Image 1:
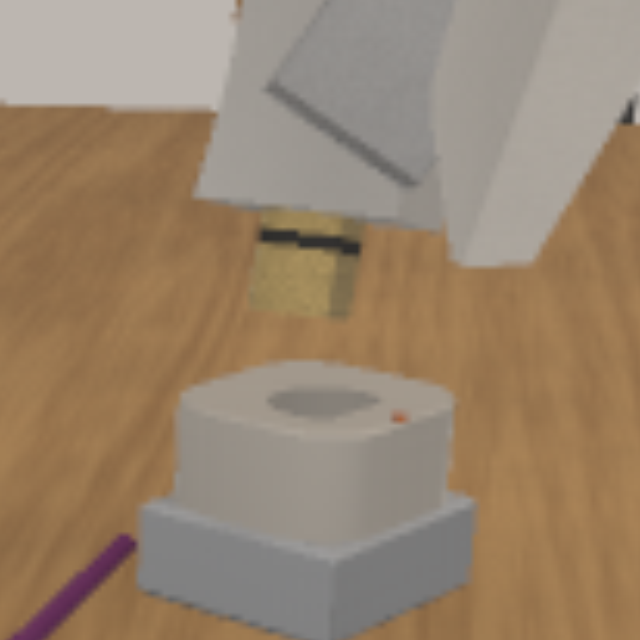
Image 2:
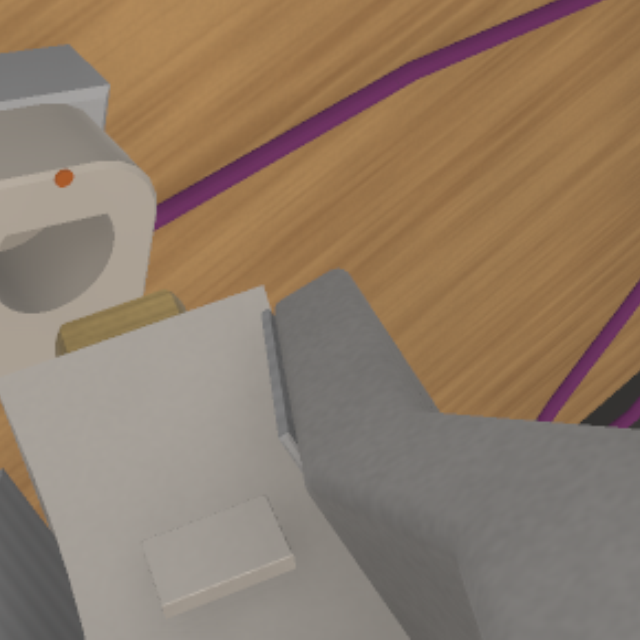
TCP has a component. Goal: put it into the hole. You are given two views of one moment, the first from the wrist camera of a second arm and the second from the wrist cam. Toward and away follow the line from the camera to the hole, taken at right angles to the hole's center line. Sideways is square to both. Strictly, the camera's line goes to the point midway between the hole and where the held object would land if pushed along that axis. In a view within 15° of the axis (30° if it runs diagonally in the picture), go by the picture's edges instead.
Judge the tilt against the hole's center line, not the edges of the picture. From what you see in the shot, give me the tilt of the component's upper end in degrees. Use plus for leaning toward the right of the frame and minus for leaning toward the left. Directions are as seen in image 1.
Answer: 5.1°

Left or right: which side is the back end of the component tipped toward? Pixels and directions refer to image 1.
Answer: Right

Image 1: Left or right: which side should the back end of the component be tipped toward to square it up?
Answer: Left

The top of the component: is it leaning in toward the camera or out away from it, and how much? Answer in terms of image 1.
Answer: Out away from the camera, 12.8 degrees

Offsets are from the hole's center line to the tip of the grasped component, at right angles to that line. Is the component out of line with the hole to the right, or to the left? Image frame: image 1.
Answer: left

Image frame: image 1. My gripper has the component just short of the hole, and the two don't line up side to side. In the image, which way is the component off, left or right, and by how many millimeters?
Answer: Left, 3 mm

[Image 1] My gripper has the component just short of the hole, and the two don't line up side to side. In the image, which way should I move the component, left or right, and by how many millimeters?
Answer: Right, 3 mm
